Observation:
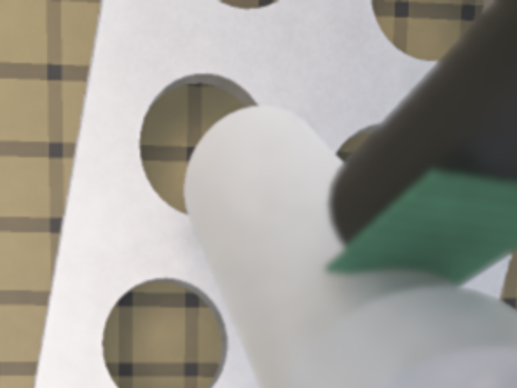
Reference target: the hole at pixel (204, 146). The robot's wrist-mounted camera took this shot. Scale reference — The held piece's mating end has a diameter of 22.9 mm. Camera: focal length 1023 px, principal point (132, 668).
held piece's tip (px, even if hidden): (254, 184)
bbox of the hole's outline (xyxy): [139, 73, 269, 217]
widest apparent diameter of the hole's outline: 145 px
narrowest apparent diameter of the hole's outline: 130 px
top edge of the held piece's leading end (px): (262, 113)
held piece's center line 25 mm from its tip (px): (285, 234)
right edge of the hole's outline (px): (269, 148)
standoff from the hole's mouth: 27.6 mm
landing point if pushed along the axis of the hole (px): (219, 218)
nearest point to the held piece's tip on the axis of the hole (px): (238, 100)
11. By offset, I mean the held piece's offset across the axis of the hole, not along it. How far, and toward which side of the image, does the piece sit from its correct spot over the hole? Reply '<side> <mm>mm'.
right 3.0mm
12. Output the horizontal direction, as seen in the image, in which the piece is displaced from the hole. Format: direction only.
right
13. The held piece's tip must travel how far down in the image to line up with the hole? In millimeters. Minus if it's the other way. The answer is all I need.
-12.1
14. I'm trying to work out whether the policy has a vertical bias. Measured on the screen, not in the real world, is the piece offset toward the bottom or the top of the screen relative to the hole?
Bottom
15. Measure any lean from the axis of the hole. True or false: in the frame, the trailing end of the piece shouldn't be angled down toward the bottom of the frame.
True
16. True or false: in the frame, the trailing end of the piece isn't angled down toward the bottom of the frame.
False
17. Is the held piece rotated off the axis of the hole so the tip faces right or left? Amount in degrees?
right, 1.4 degrees
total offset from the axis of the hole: 12.5 mm
